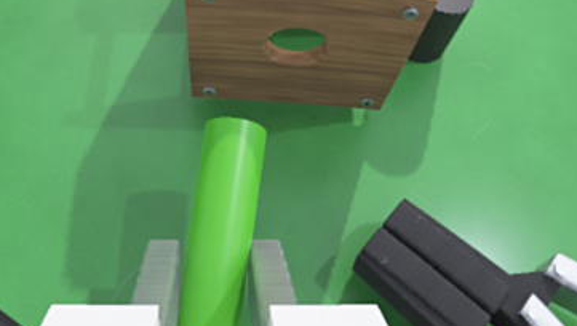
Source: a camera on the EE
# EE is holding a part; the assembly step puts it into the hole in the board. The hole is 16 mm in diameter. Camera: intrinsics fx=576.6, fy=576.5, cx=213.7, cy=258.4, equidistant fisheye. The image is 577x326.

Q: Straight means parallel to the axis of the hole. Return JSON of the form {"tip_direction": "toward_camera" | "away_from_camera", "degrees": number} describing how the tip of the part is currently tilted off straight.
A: {"tip_direction": "toward_camera", "degrees": 7}
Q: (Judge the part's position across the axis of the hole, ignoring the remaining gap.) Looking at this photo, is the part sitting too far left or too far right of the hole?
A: It's sitting too far left.
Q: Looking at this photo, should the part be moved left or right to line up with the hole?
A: It should be moved right.
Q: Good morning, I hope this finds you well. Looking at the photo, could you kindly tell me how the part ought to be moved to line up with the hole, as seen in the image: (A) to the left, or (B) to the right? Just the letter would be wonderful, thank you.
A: B
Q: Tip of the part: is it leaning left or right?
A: Right.
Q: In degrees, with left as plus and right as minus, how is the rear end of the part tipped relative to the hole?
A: +6°
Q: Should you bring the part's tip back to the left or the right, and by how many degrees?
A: The left, 6°
